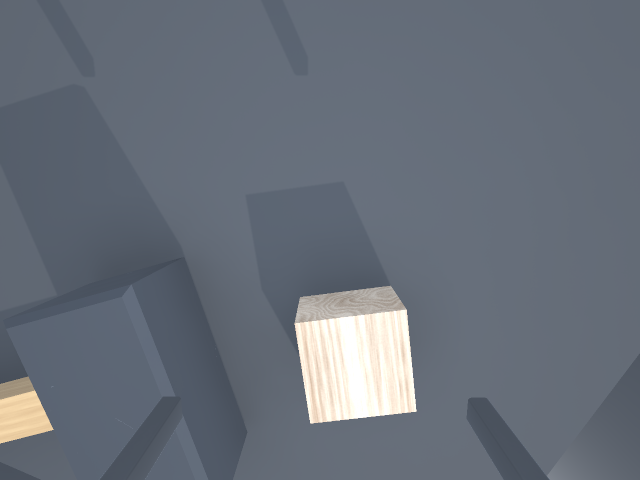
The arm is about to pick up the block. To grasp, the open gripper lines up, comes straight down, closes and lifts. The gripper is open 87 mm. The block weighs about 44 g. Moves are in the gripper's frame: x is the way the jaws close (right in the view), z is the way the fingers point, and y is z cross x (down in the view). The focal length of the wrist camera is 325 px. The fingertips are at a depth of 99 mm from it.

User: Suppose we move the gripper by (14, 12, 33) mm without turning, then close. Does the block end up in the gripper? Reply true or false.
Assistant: false
